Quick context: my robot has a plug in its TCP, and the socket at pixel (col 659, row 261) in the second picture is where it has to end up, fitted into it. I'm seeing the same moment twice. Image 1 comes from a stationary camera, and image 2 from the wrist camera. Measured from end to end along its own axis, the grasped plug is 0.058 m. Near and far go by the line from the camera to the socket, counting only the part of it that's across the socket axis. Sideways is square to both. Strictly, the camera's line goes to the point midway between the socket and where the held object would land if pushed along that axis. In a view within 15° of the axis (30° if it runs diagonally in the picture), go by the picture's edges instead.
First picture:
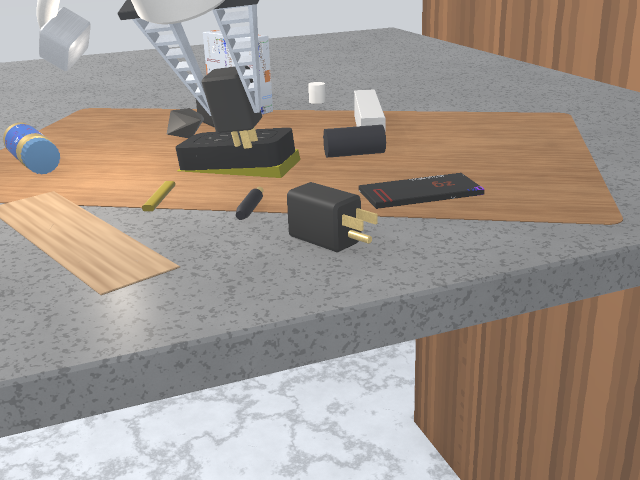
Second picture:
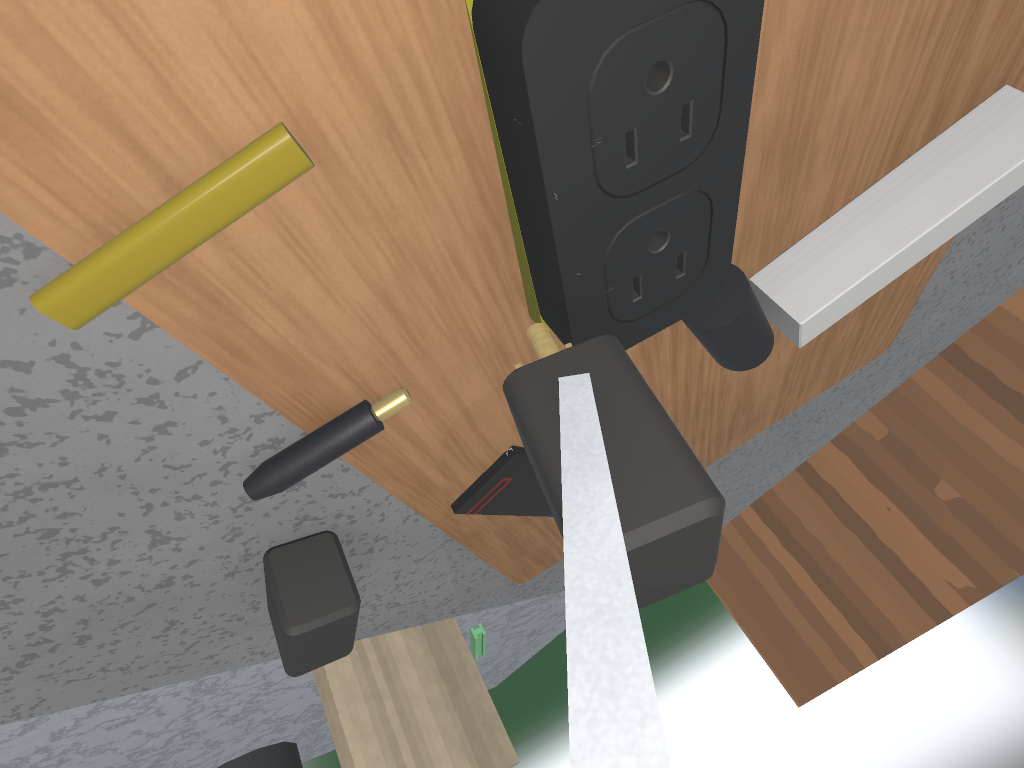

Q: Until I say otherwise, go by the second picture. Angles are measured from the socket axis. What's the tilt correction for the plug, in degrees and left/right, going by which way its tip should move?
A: 7° left

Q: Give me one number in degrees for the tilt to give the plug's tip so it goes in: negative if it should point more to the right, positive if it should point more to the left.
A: +7°

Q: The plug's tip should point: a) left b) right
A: a

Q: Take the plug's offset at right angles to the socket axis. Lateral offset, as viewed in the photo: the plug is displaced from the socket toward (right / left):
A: Left
